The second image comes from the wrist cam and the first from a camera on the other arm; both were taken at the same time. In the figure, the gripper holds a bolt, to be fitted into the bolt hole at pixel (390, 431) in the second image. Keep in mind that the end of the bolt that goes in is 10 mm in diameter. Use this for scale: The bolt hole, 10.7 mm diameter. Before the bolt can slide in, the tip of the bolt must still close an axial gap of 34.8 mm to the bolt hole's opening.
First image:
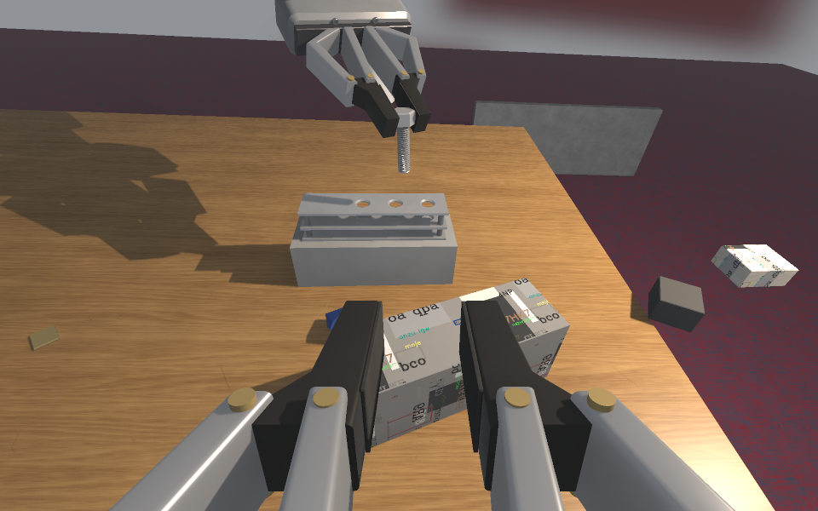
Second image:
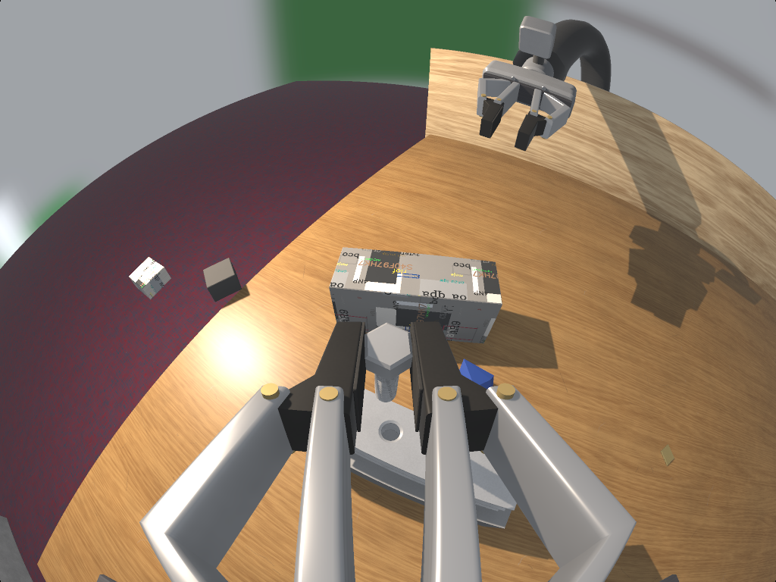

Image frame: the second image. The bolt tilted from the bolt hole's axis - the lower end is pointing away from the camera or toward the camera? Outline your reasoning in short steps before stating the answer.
Lower end at (385, 392)
30 mm back along its center line: (387, 366)
If it were straight, that would be at (385, 363)
The difference has a component of 2.6 px toward the camera
At about 2.34 px/mm, that's 2.6 / 2.34 = 1.1 mm
Its back end leans asin(1.1 / 30) = 2° that way, so its lower end points away from the camera
Answer: Away
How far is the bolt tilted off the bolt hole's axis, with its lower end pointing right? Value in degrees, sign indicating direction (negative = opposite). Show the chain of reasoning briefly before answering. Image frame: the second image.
Lower end at (385, 392)
30 mm back along its center line: (387, 366)
If it were straight, that would be at (385, 363)
The difference has a component of 1.5 px right
At about 2.65 px/mm, that's 1.5 / 2.65 = 0.6 mm
Its back end leans asin(0.6 / 30) = 1° that way, so its lower end points left
Answer: -1
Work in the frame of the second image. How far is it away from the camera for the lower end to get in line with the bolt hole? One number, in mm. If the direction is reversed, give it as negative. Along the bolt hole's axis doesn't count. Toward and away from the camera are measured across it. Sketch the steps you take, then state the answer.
The second image: lower end at (385, 392), bolt hole at (390, 431)
The first image: lower end at (404, 170), bolt hole at (395, 203)
Let g be the gap along the axis, d the offset away from the second image's camera, and s the offset to the right in the second image
s ≈ -3.1 mm
In the second image it looks 18.0 mm out along the axis: 0.25 g + 0.97 d + 0.03 s = 18.0
In the first image it looks 25.9 mm out along the axis: 0.86 g - 0.47 d - 0.23 s = 25.9
Solving: g = 34.6 mm, d = 9.7 mm
Answer: -9.7
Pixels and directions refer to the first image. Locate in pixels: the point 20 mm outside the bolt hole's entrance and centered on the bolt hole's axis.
(395, 182)
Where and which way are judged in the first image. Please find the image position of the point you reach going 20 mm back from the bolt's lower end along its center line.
(403, 146)
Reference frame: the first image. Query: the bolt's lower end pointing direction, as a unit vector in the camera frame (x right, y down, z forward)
[-0.01, 0.78, 0.62]
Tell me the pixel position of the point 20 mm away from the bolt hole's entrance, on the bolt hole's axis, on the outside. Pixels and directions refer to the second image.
(391, 421)
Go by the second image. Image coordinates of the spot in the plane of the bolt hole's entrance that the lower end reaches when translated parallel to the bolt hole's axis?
(385, 415)
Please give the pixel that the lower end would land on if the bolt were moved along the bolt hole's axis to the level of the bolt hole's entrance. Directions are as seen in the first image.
(403, 207)
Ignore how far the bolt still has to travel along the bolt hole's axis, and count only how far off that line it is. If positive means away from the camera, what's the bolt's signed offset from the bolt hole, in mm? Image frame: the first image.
-7.3 mm
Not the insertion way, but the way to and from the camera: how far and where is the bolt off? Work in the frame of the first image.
7.3 mm too close to the camera
